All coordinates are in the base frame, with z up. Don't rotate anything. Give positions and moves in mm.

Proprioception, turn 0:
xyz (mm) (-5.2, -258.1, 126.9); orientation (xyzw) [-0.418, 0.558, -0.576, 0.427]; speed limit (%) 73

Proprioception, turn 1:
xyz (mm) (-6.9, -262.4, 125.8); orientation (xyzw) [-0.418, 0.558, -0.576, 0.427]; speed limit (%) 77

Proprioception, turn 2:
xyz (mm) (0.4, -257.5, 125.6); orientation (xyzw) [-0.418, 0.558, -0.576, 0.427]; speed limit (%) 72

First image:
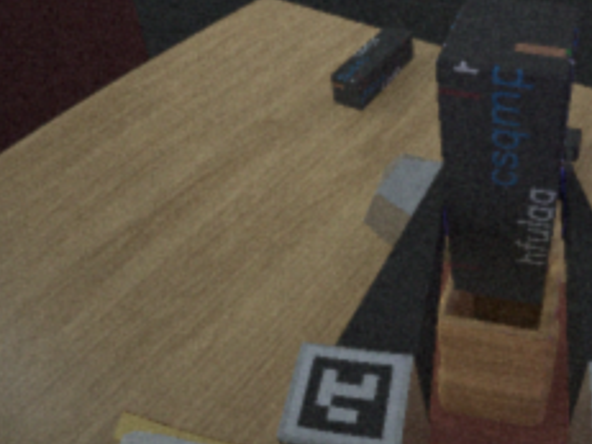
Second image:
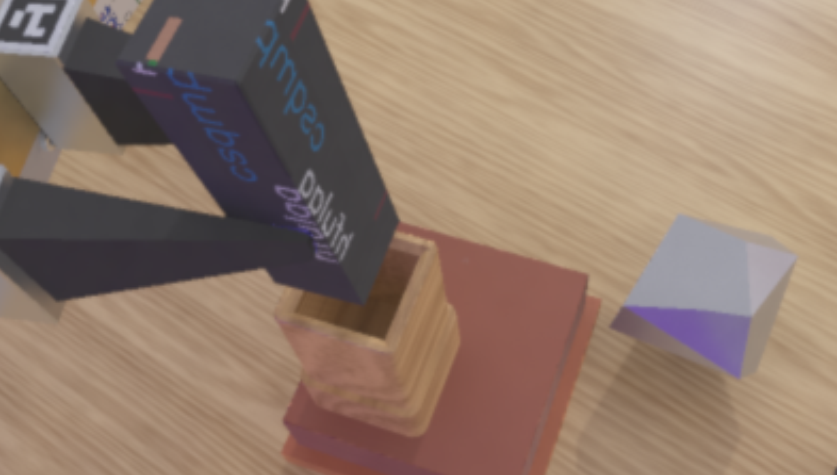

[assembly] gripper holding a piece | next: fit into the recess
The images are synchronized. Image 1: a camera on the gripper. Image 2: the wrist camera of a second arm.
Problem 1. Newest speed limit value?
72%

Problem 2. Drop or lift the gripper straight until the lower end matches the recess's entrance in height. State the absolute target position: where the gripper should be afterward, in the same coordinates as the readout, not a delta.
(0.4, -257.5, 113.1)
